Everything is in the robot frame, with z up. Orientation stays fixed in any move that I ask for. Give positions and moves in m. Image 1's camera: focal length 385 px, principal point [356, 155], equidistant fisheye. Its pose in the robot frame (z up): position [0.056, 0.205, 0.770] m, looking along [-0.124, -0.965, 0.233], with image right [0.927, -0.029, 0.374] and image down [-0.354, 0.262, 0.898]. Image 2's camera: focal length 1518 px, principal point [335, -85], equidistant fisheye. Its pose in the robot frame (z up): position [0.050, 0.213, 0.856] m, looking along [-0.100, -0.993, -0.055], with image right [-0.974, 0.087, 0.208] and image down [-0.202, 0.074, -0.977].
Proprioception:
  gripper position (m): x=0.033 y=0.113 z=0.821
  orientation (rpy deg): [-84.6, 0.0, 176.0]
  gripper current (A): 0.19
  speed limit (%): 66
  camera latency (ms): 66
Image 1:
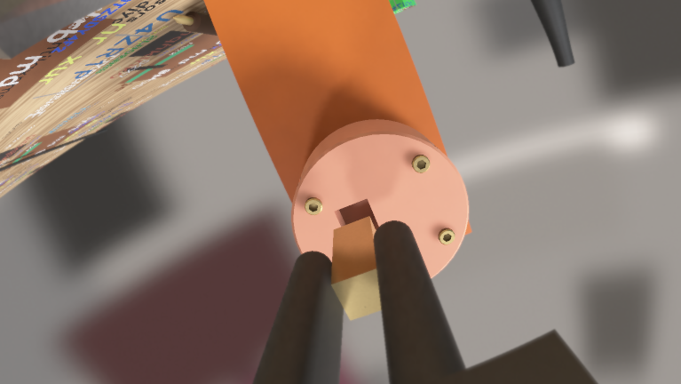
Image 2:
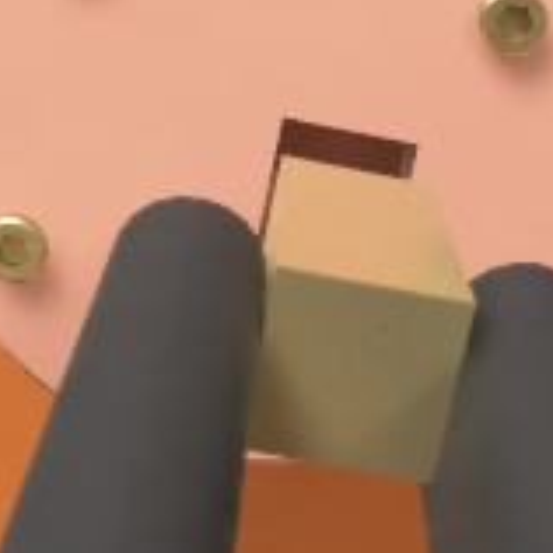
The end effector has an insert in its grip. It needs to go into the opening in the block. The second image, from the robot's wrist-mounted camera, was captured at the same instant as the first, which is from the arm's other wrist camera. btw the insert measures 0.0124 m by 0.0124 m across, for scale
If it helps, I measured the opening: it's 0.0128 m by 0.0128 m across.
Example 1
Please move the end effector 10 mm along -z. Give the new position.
x=0.033 y=0.113 z=0.811
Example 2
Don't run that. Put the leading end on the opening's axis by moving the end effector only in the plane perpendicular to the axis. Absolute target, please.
x=0.033 y=0.113 z=0.821
